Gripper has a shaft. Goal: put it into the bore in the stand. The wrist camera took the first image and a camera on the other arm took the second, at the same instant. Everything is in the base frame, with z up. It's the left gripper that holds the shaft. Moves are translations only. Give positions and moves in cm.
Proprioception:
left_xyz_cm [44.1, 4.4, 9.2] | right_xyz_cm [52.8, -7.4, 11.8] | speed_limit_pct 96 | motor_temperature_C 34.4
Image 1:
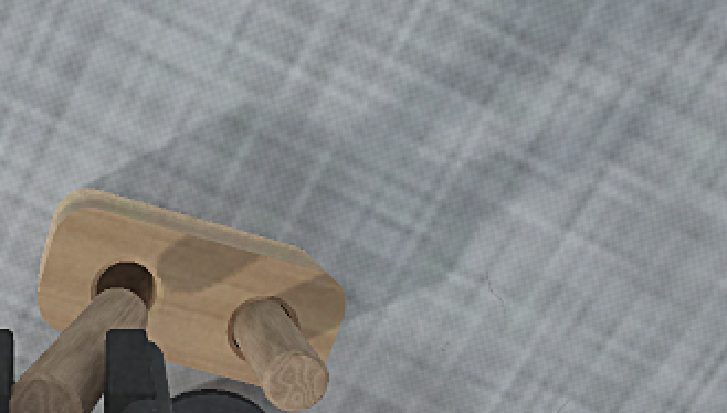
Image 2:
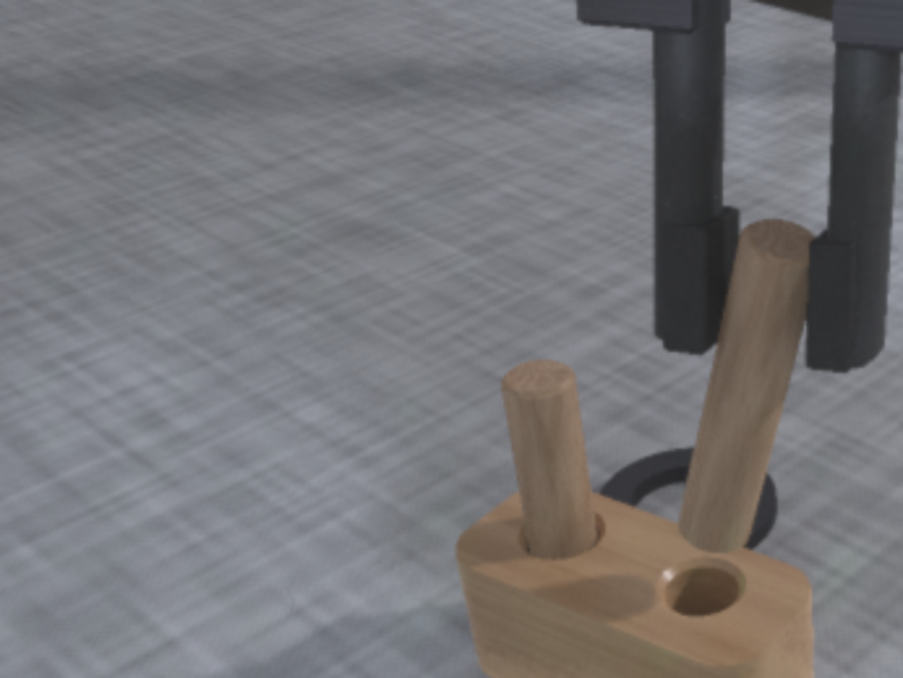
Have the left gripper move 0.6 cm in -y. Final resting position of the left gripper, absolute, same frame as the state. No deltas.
[44.1, 3.8, 9.2]

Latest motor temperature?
34.4 C

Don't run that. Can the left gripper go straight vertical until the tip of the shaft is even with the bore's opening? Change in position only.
[0.0, 0.0, -1.3]
